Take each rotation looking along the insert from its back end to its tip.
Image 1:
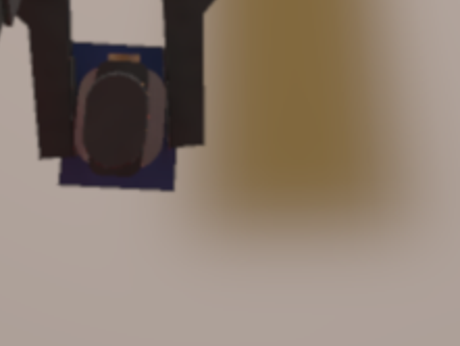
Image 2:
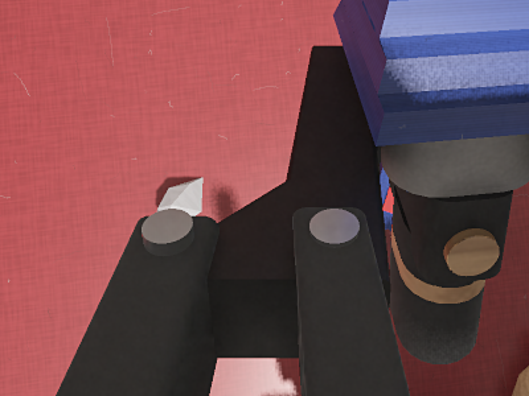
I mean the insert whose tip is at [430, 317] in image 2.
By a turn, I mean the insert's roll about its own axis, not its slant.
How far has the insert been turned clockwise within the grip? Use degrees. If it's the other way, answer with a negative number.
-7.7

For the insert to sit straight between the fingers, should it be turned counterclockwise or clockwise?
Clockwise

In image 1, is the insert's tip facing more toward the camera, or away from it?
Toward
